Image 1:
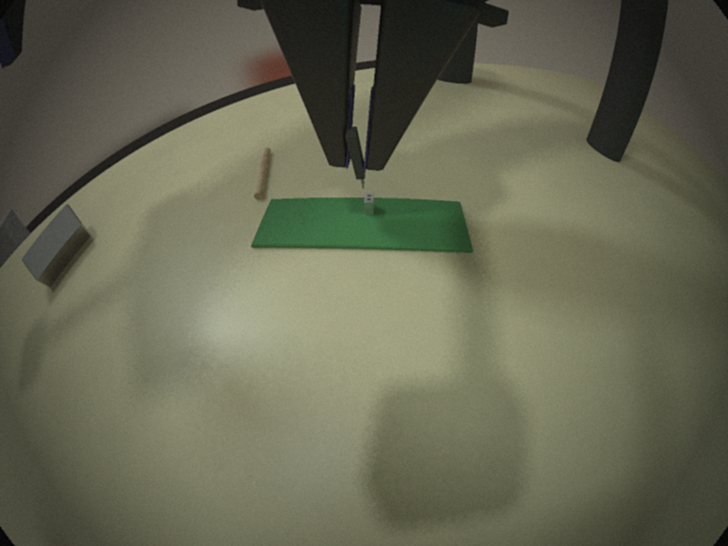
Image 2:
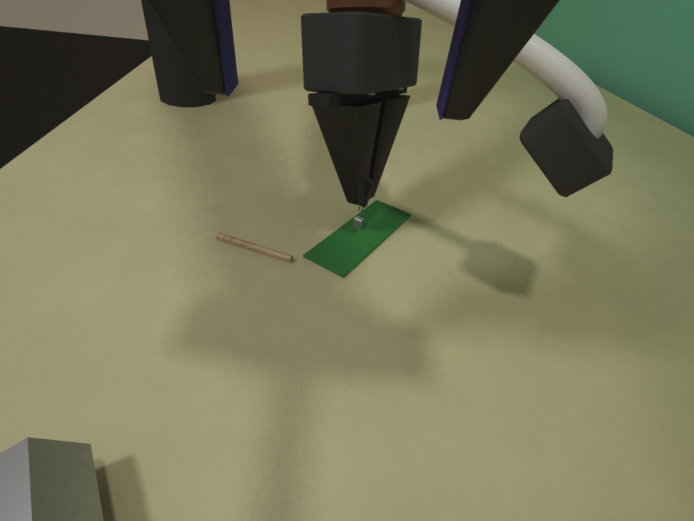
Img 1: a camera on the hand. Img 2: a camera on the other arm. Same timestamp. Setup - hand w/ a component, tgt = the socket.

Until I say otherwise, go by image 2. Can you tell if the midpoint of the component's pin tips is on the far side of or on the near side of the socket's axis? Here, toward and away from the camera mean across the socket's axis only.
Near side
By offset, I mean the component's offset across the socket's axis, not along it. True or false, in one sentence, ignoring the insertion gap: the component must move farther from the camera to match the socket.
True, it must move farther from the camera.
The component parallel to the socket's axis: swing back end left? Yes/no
Yes
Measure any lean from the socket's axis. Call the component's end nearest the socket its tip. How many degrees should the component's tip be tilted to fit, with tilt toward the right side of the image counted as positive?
7°
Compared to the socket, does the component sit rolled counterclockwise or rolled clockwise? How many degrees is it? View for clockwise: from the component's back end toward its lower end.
Hard to tell from this view: probably between 21° clockwise and 24° counterclockwise. A closer look or another angle would help.
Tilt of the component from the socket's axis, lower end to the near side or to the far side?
Far side
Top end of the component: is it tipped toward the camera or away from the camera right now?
toward
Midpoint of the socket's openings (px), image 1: [369, 197]
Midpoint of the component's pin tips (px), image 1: [363, 185]
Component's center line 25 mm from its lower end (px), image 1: [353, 139]
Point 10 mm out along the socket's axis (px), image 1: [368, 178]
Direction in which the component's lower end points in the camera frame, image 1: [0.15, 0.42, 0.89]
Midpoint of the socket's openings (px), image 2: [359, 218]
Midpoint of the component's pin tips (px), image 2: [359, 211]
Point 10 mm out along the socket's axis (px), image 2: [360, 206]
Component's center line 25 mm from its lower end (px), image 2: [368, 184]
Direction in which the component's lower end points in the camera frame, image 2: [-0.20, 0.62, 0.76]
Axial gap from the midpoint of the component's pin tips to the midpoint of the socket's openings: 6.9 mm
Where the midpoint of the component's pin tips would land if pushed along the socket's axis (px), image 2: [358, 219]
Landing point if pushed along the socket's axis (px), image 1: [364, 198]
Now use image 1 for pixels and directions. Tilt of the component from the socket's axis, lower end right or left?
Right
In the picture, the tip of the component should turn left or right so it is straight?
left
